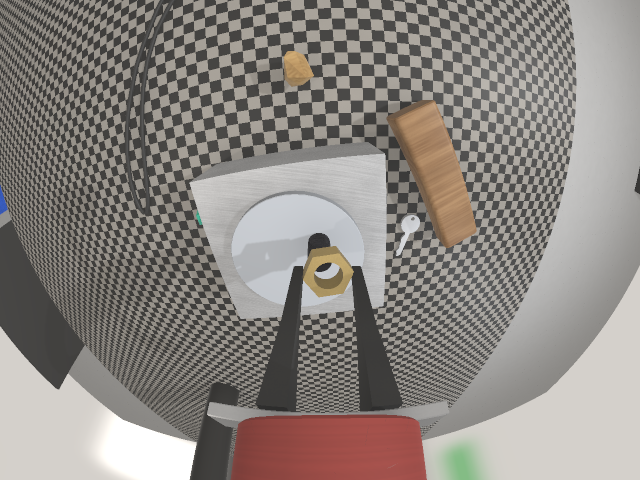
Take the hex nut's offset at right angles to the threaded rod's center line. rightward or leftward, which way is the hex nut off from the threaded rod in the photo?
rightward
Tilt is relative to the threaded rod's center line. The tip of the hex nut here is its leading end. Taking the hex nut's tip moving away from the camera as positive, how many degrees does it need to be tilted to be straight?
-13°
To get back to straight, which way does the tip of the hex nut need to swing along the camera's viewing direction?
Toward the camera
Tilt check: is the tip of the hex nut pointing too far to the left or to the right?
left
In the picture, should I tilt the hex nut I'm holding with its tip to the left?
No
